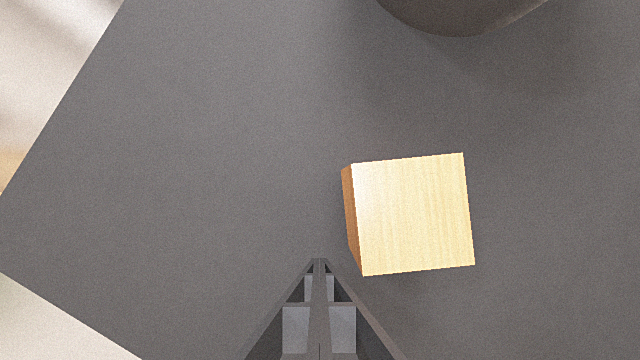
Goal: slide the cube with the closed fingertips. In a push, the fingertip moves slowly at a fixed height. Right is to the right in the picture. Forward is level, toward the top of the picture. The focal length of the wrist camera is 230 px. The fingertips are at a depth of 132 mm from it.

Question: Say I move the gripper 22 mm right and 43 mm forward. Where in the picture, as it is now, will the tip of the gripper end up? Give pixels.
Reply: (357, 190)

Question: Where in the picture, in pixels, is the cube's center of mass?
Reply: (394, 208)

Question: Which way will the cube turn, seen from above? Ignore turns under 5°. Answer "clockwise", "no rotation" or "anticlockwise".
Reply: clockwise
